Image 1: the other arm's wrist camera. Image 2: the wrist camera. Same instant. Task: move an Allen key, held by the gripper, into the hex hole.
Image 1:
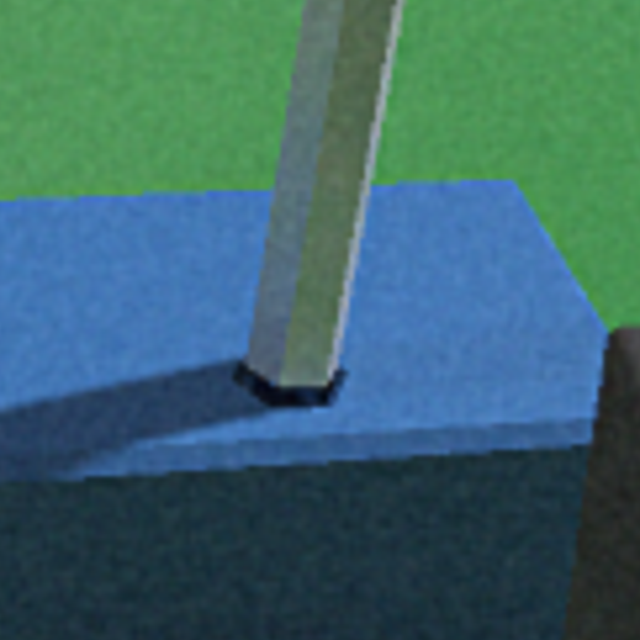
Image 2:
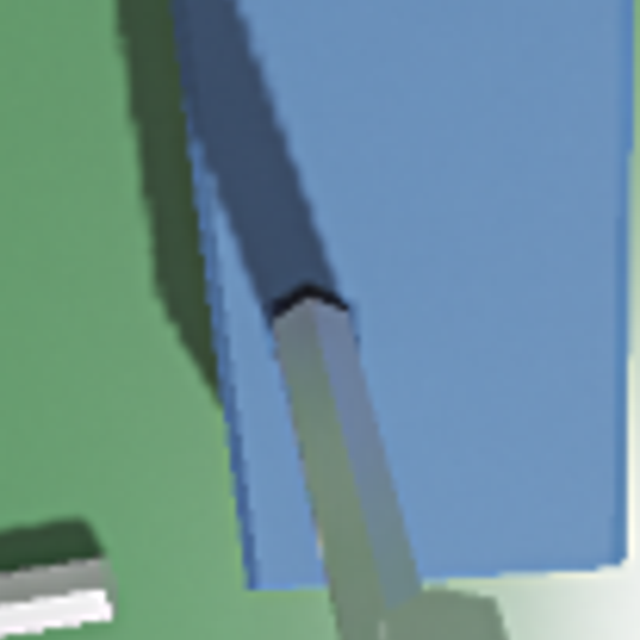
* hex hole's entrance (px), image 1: [289, 376]
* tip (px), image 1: [290, 370]
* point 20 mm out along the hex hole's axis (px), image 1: [315, 195]
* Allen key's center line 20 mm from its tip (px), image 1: [324, 174]
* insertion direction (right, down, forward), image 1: [-0.06, 0.83, 0.56]
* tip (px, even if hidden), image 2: [311, 332]
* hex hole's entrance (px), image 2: [311, 328]
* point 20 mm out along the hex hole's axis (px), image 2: [310, 427]
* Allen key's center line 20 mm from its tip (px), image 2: [338, 441]
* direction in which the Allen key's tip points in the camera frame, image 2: [-0.19, -0.67, 0.71]
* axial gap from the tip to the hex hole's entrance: 1 mm
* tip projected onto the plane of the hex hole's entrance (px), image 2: [311, 328]
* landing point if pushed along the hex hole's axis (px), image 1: [289, 376]
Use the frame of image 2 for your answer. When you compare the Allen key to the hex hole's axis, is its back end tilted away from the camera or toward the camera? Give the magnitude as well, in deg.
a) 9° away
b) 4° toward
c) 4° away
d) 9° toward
c
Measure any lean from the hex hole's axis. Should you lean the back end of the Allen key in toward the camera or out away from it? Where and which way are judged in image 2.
toward
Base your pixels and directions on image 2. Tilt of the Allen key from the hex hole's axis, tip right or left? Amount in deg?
8° left
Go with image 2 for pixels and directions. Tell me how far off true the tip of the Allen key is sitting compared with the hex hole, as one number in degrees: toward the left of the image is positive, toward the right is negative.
8°
